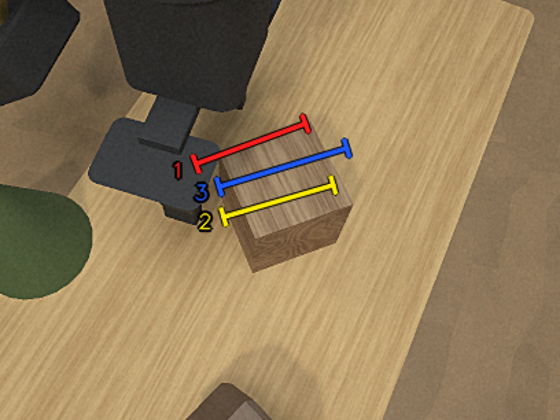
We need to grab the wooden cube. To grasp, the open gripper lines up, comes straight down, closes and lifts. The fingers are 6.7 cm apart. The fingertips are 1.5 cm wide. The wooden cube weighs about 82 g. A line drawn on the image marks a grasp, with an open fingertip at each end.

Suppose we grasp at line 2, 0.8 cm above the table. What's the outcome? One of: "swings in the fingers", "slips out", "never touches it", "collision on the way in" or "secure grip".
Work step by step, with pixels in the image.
Open fingertips: (223, 216) and (333, 185)
Way in: clear.
The fingers overlap it by 4.3 cm from their tips.
Width at the pads: 5.1 cm
Once gripped, the pads press on it head-on.
Weight: about 82 g
Center of mass: (280, 199), 0.7 cm horizontally from the middle of where it's gripped
The pads can hold that.
Answer: secure grip
